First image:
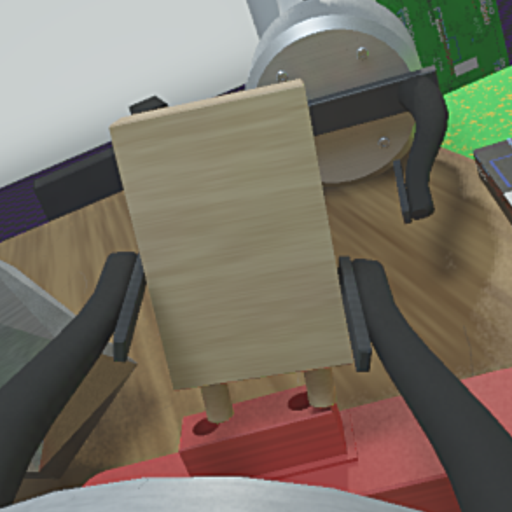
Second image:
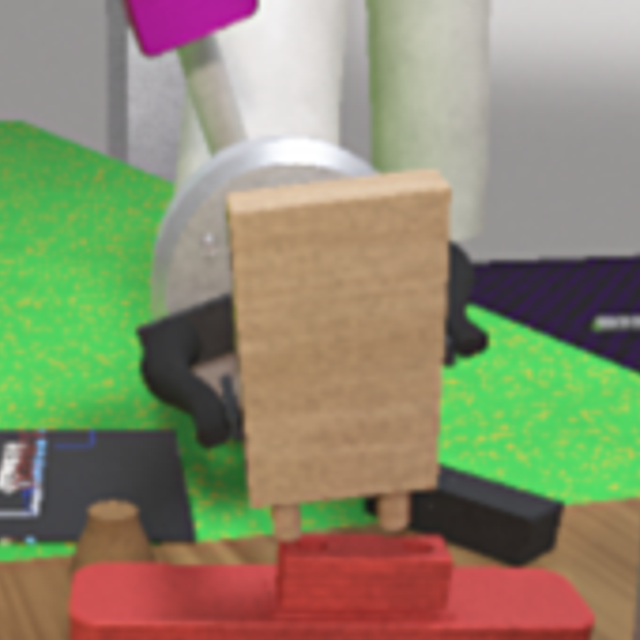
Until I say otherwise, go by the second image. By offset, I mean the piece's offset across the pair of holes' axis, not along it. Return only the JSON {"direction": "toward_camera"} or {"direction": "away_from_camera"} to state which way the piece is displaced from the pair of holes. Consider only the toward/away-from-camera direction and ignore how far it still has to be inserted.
{"direction": "away_from_camera"}
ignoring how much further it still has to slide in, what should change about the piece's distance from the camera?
make it closer
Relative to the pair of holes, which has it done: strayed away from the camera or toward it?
away
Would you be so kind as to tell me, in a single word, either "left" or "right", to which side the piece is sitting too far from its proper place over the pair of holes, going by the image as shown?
left
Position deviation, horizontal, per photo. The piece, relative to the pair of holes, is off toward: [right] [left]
Left
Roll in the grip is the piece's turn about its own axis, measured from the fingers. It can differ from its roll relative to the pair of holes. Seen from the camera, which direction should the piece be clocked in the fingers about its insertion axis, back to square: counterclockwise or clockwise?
counterclockwise
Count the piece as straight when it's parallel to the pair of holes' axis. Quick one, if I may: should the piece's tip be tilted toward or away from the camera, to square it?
Toward
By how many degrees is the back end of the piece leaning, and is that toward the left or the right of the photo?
6°, toward the left.
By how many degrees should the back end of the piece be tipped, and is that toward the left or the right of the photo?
6°, toward the right.
